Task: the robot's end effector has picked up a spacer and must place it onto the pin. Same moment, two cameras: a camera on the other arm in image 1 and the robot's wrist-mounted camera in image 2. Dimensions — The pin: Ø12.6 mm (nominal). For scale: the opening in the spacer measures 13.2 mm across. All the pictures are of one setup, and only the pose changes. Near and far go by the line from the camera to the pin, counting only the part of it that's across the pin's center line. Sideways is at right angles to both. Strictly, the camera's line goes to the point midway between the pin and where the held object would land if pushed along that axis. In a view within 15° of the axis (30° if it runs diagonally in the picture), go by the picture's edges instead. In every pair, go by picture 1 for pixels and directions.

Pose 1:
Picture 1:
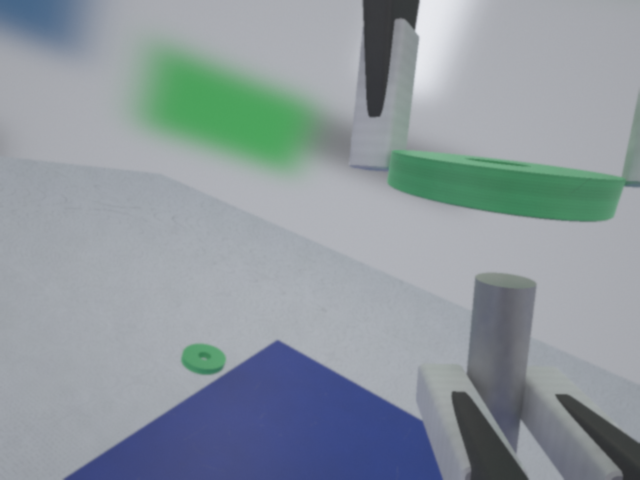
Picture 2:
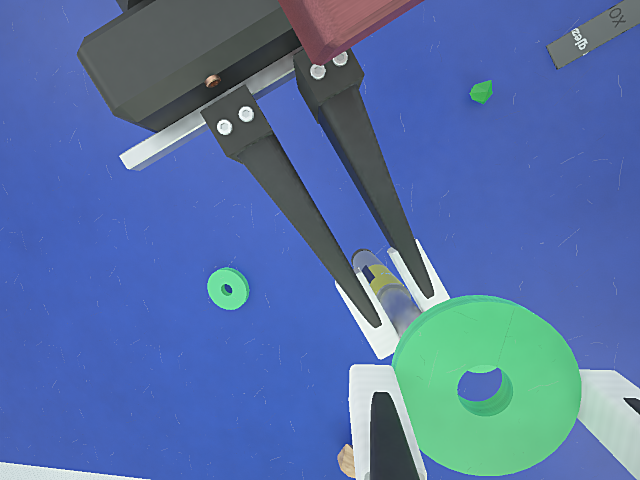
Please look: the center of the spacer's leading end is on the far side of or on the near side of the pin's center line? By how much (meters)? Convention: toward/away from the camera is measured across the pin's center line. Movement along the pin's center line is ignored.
Near side, 0.002 m
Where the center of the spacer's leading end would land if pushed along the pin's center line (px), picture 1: [481, 279]
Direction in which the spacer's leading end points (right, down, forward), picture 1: [-0.10, 0.95, 0.29]

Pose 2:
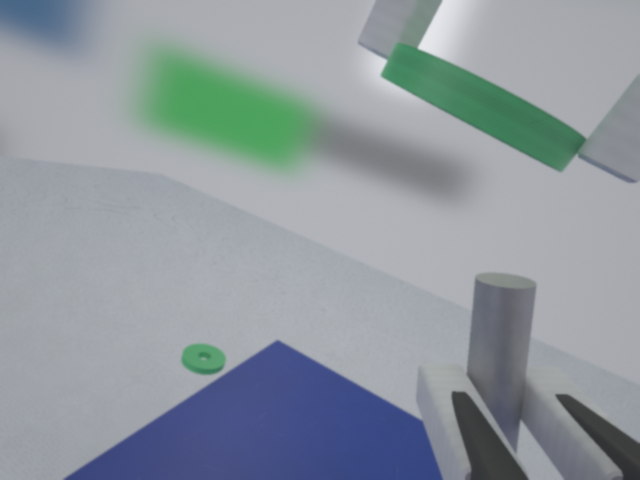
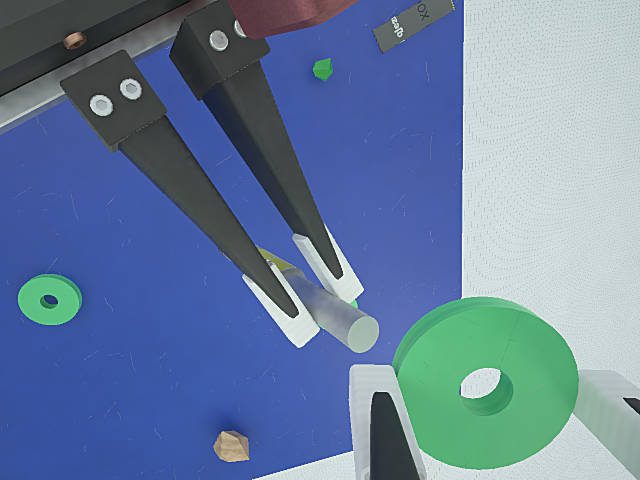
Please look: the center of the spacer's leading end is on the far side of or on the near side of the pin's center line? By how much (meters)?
Far side, 0.002 m
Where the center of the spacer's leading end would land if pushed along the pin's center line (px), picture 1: [455, 272]
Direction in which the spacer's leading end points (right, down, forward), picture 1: [-0.43, 0.80, 0.42]

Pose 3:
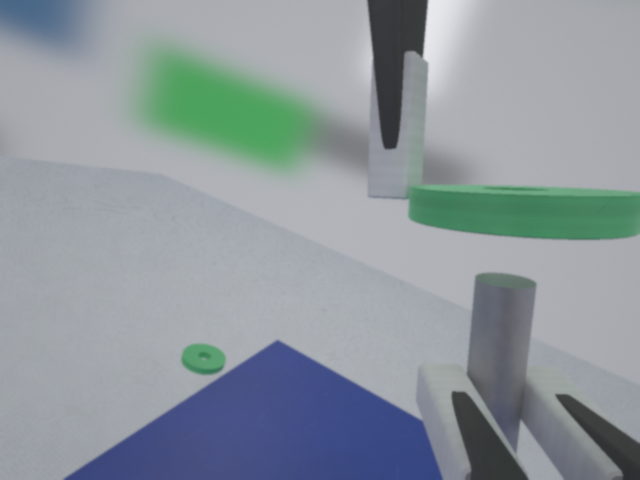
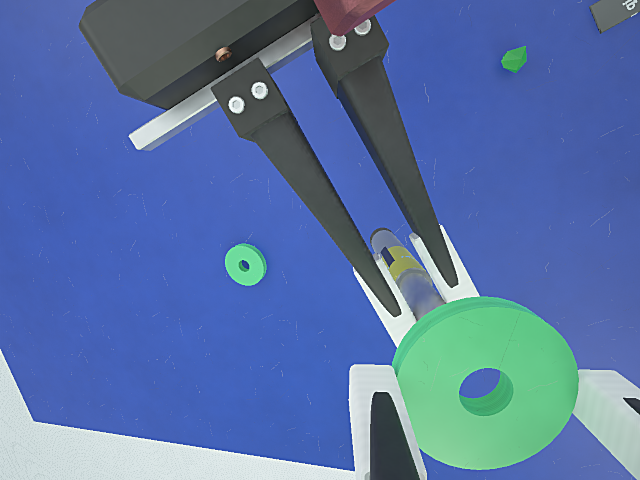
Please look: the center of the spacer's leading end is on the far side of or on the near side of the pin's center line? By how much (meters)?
0.000 m
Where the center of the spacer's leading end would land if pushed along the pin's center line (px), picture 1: [505, 279]
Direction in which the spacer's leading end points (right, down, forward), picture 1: [-0.01, 0.98, 0.18]

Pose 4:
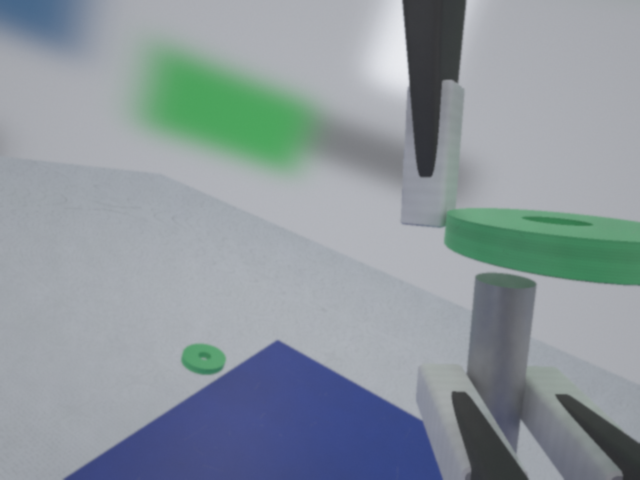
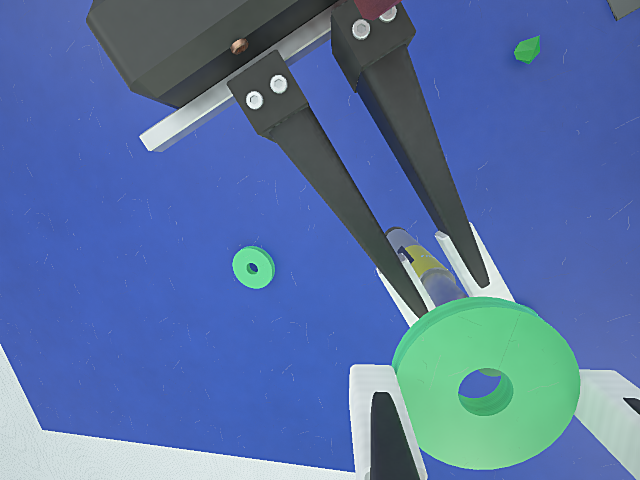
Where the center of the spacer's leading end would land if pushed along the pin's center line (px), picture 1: [546, 283]
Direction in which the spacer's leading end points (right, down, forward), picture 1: [-0.04, 0.98, 0.20]

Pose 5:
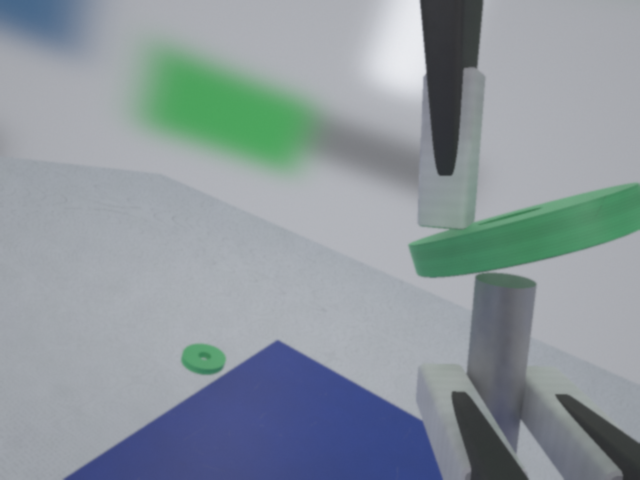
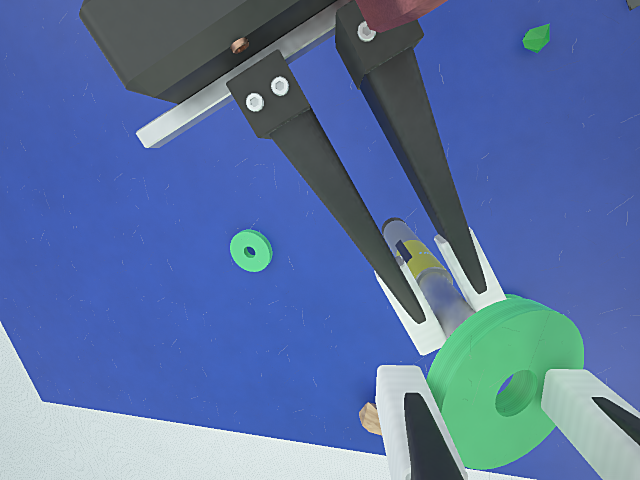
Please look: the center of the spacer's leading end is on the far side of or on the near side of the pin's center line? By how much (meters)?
Near side, 0.002 m
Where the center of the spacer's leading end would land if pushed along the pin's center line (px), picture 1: [515, 283]
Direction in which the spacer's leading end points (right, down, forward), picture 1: [0.28, 0.96, -0.03]
